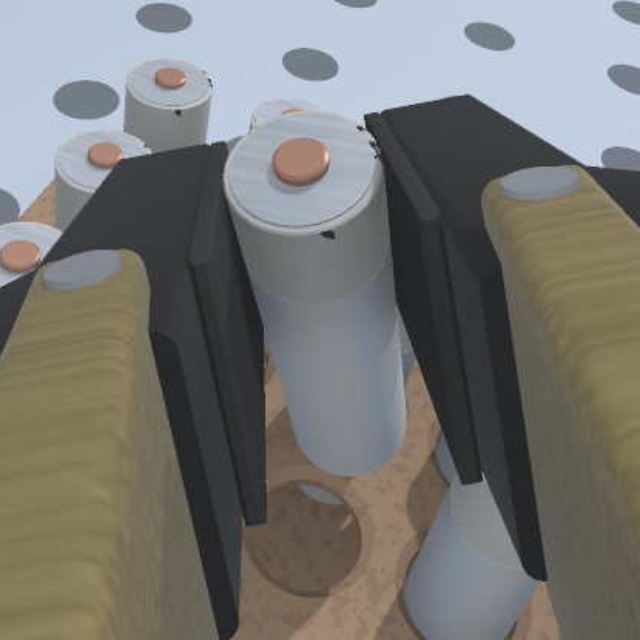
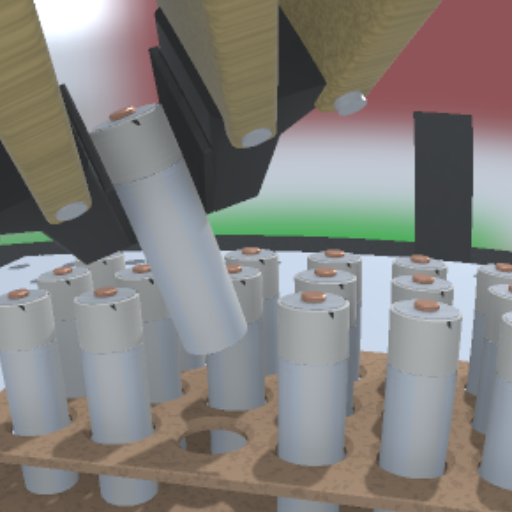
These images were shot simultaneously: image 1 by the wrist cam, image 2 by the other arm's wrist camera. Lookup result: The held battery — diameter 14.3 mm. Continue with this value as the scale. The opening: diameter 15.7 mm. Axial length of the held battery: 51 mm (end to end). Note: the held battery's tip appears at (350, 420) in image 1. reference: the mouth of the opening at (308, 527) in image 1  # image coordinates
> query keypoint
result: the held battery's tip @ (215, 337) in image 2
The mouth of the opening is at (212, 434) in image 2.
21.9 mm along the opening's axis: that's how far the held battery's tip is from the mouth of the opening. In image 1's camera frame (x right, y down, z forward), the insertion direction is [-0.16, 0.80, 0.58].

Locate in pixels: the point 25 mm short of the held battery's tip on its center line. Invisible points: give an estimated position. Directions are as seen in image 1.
(330, 316)
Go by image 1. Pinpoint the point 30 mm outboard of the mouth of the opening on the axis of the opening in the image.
(348, 396)
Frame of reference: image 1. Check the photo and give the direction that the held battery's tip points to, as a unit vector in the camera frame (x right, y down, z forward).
[0.13, 0.71, 0.70]
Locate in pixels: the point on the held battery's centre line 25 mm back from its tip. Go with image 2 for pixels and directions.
(174, 232)
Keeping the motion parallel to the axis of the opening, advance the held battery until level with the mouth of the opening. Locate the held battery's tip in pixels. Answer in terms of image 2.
(220, 429)
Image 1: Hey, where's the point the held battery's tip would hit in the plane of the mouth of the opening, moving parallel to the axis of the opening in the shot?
(320, 512)
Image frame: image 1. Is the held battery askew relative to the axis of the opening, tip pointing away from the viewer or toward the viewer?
Away
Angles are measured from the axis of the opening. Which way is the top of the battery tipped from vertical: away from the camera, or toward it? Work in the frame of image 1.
toward
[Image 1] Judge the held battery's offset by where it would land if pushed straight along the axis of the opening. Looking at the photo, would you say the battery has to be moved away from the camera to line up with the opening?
No
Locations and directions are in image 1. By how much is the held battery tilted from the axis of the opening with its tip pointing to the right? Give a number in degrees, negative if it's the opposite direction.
13
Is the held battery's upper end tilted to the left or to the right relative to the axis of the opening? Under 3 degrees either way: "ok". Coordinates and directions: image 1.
Left
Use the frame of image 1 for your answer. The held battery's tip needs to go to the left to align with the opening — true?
Yes
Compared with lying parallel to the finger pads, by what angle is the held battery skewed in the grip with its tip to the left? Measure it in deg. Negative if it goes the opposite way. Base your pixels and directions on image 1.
0
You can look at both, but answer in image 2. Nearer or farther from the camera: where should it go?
nearer
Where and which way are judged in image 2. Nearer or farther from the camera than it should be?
farther
